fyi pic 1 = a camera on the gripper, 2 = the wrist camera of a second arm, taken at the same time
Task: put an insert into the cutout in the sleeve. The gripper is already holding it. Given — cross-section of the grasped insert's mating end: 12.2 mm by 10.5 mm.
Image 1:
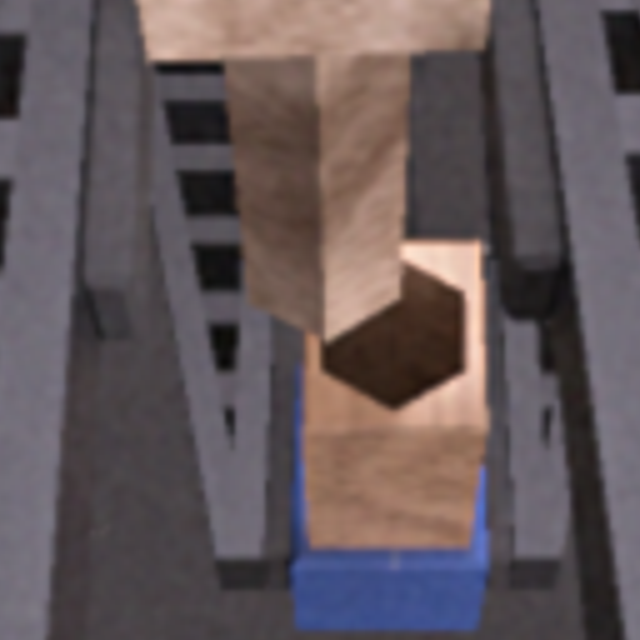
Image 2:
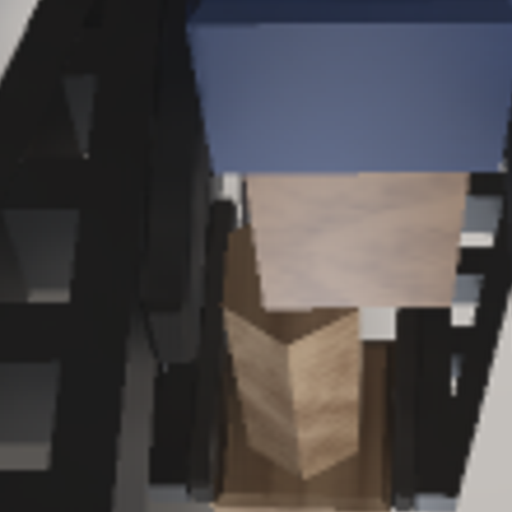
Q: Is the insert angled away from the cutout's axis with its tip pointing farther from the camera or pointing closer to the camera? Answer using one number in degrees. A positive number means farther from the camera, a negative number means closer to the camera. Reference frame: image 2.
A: 0.9
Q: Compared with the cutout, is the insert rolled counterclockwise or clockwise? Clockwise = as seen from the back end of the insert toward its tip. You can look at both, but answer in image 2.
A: counterclockwise
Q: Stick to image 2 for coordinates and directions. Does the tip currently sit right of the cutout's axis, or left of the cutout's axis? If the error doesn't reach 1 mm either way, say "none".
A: left
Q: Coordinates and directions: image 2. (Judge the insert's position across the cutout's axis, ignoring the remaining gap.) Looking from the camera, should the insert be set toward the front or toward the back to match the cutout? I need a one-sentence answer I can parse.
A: It should be set toward the back.
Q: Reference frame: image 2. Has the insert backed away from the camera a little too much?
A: No
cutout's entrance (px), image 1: (394, 330)
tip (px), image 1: (323, 260)
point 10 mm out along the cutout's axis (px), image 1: (396, 269)
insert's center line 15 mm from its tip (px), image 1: (319, 150)
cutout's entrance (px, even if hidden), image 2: (357, 212)
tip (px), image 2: (292, 271)
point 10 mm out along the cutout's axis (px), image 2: (357, 262)
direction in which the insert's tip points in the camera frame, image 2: [0.01, -0.54, -0.84]
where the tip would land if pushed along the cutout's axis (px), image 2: (287, 224)
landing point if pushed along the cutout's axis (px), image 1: (325, 318)
